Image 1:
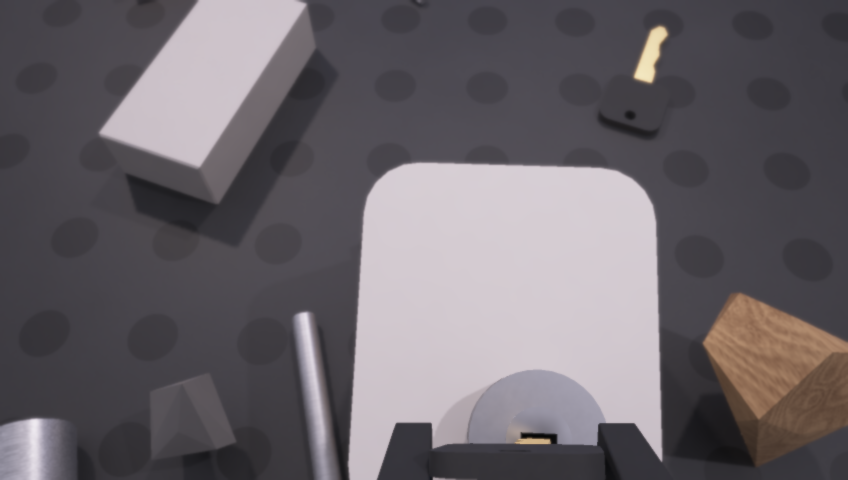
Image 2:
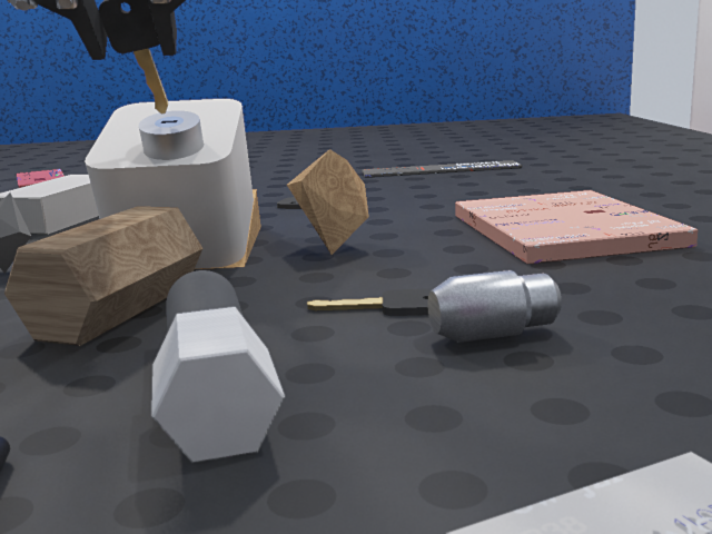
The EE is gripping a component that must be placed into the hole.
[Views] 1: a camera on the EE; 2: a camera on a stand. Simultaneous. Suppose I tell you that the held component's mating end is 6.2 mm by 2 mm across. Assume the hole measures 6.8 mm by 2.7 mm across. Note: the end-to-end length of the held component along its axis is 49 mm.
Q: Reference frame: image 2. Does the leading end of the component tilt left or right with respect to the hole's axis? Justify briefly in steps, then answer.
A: Leading end at (163, 113)
30 mm back along its center line: (138, 43)
If it were straight, that would be at (150, 42)
The difference has a component of 11.9 px left
At about 2.56 px/mm, that's 11.9 / 2.56 = 4.6 mm
Its back end leans asin(4.6 / 30) = 9° that way, so its leading end points right
Final answer: right
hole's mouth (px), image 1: (538, 440)
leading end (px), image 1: (533, 444)
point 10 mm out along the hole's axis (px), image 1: (545, 443)
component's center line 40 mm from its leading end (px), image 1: (517, 461)
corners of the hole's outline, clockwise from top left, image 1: (520, 432), (557, 433), (557, 448), (520, 447)
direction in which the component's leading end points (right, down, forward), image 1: [0.19, 0.21, 0.96]
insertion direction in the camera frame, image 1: [0.03, 0.22, 0.98]
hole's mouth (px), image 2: (169, 121)
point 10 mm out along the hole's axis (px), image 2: (165, 99)
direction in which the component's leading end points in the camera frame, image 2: [0.19, 0.82, 0.54]
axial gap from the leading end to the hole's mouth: 4.3 mm
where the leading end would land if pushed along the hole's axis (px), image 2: (165, 122)
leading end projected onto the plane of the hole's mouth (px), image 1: (530, 443)
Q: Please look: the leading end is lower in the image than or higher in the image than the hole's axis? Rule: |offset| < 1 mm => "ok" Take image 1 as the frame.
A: ok
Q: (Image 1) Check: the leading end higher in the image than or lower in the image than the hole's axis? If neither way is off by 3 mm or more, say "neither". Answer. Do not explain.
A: neither
